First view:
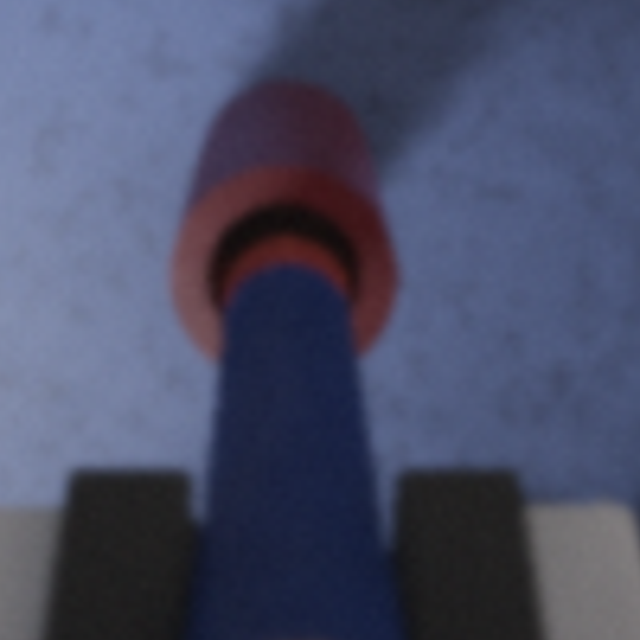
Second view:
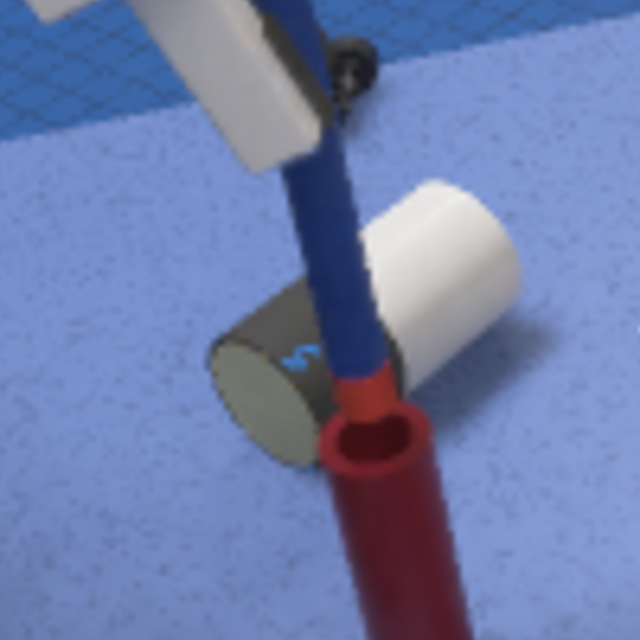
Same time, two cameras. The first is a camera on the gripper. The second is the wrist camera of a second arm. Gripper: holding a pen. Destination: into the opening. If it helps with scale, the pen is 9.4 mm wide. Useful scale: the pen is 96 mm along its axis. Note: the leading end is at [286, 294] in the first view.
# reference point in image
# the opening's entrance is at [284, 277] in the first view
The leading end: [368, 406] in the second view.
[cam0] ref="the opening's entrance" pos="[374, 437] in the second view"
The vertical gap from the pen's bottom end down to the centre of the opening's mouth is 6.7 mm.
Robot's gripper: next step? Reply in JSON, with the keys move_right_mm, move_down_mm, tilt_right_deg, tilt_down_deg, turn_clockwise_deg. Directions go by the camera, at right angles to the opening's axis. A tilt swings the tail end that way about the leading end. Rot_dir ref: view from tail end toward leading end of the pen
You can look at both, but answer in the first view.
{"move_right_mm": -0.2, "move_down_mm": 0.2, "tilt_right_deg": 0, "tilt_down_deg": 0, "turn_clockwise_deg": 0}
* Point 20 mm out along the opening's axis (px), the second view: [352, 342]
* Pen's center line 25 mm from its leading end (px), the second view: [340, 283]
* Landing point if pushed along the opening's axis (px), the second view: [376, 438]
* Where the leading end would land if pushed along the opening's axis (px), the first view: [286, 275]

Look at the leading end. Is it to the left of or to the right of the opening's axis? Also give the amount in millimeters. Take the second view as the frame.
0.2 mm right
